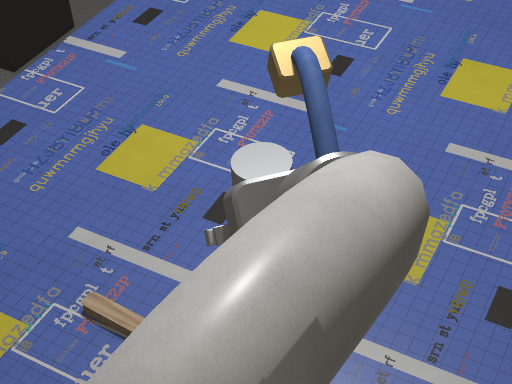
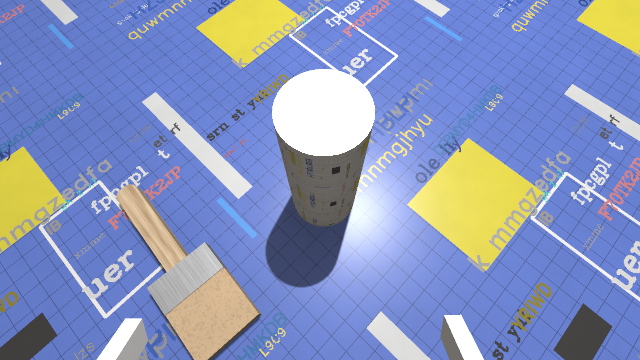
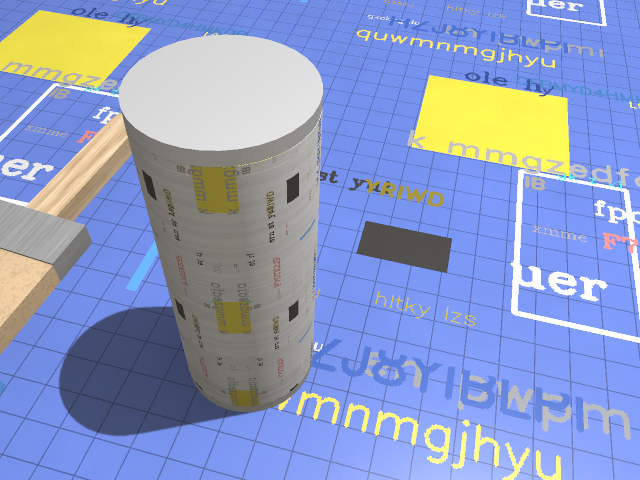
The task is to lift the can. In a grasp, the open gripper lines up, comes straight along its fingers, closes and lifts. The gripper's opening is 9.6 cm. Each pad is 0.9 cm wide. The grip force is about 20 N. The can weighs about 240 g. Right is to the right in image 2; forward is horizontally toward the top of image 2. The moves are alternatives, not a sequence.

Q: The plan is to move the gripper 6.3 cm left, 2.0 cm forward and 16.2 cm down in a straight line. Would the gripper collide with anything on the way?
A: Yes.

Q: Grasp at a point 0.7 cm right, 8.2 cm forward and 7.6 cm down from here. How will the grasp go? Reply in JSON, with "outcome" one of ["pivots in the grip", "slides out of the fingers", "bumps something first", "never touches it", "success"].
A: {"outcome": "slides out of the fingers"}

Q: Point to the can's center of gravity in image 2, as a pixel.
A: [323, 165]
